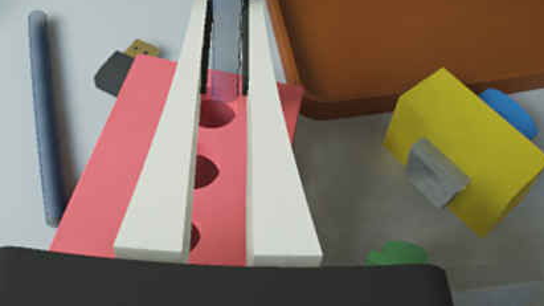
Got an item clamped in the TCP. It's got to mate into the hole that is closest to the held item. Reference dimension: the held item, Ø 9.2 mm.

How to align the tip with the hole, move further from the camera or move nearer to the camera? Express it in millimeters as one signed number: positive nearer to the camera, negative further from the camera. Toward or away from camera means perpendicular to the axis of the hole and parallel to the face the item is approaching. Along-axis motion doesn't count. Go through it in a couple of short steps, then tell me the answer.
Tip at (224,94), hole at (211,107)
Gap along the axis ≈ 13.2 mm
Pushed straight in, it lands at (223,119)
Its miss has a component of 11.3 px nearer to the camera
Scale that way ≈ 2.31 px/mm
Offset = 11.3 / 2.31 = 4.9 mm
So: -4.9
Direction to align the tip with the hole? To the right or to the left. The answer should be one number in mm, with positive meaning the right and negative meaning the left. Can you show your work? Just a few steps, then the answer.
Tip at (224,94), hole at (211,107)
Gap along the axis ≈ 13.2 mm
Pushed straight in, it lands at (223,119)
Its miss has a component of 13.2 px to the right
Scale that way ≈ 2.94 px/mm
Offset = 13.2 / 2.94 = 4.5 mm
So: -4.5
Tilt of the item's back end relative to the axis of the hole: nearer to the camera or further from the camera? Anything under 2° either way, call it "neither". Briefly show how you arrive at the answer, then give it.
Tip at (224,94)
30 mm back along its center line: (227,13)
If it were straight, that would be at (227,29)
The difference has a component of 18.4 px further from the camera
At about 2.36 px/mm, that's 18.4 / 2.36 = 7.8 mm
Its back end leans asin(7.8 / 30) = 15° that way, so its tip points nearer to the camera
So: further
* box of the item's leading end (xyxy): [210, 86, 239, 103]
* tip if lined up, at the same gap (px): (211,82)
